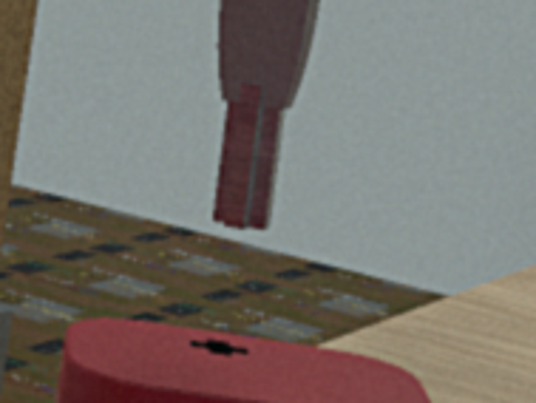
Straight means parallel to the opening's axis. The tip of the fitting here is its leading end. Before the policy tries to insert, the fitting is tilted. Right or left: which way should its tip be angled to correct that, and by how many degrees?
Left, 2 degrees
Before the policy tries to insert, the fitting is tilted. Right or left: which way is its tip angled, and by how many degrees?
Right, 2 degrees
